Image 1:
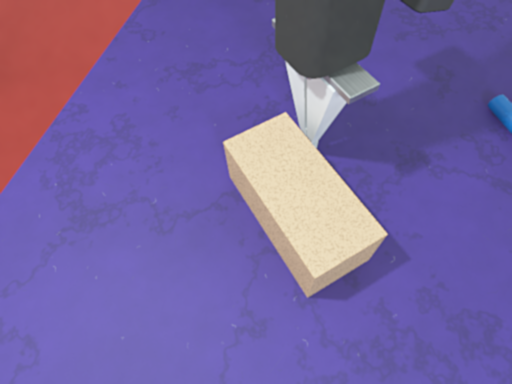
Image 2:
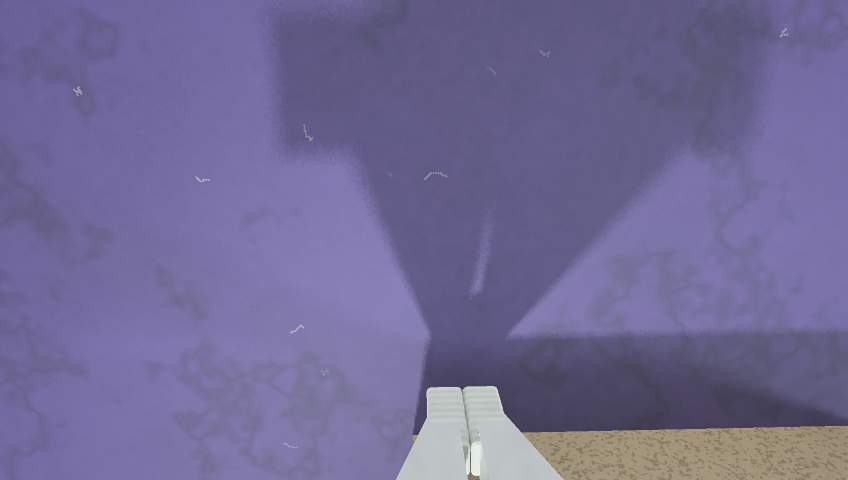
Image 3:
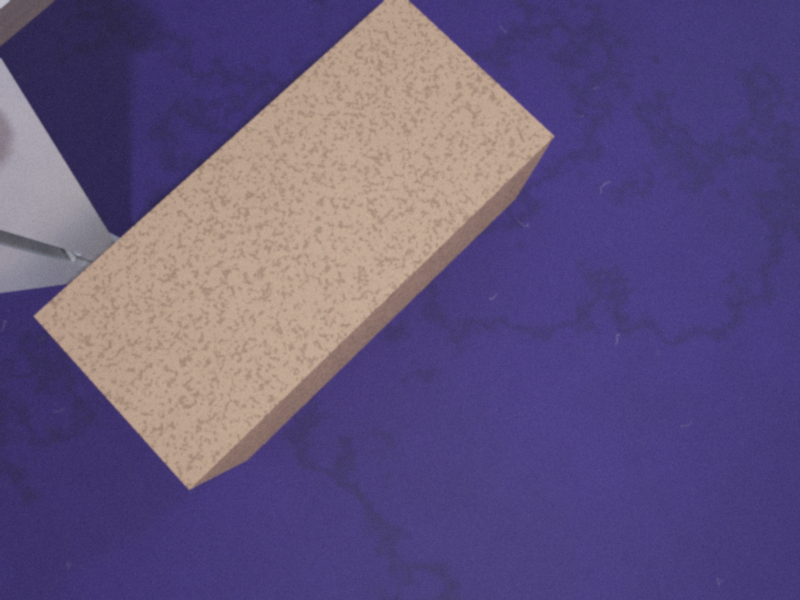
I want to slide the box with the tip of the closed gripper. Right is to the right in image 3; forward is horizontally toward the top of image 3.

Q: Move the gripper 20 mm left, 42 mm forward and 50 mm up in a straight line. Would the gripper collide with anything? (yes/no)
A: no
